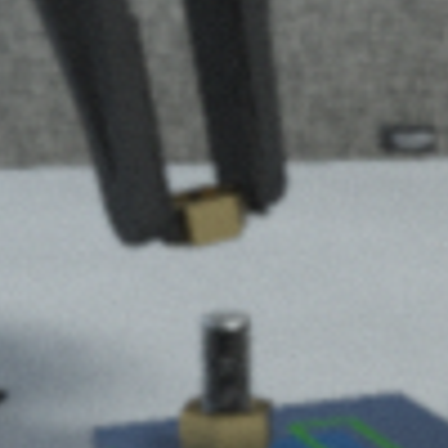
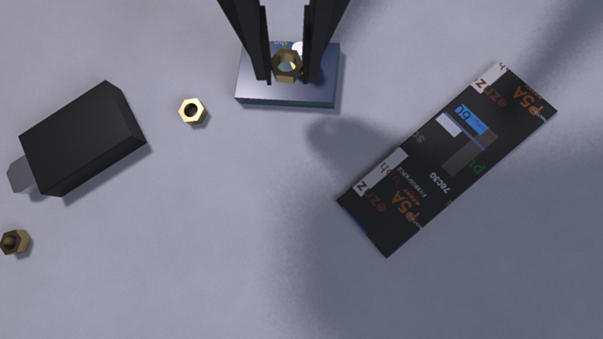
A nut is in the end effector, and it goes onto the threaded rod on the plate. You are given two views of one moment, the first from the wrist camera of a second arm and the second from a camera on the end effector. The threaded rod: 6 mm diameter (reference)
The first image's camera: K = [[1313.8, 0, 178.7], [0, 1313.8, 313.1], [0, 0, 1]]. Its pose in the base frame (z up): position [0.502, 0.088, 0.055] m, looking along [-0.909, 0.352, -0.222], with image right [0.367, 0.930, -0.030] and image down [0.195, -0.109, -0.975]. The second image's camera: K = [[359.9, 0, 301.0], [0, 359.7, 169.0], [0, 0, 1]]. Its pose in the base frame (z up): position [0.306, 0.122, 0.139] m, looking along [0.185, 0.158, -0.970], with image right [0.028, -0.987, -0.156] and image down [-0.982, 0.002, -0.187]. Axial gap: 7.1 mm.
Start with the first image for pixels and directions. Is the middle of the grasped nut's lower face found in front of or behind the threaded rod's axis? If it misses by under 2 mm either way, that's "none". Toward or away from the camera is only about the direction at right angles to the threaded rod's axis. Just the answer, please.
behind

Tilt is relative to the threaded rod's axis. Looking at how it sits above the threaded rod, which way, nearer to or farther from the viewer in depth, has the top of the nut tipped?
Toward the viewer
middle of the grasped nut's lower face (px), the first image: (206, 236)
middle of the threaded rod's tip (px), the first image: (225, 316)
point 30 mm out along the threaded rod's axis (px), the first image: (218, 38)
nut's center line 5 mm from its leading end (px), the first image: (198, 195)
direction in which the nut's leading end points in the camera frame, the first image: [0.18, 0.93, 0.31]
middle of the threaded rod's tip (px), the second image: (299, 48)
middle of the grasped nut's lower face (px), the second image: (286, 70)
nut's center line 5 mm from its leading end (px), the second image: (286, 62)
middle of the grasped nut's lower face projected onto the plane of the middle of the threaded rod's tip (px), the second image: (290, 79)
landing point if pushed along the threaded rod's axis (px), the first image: (207, 295)

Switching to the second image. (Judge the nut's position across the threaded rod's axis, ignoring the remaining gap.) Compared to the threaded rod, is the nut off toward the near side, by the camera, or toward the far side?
Toward the near side, 9.9 mm.

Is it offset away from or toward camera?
Toward
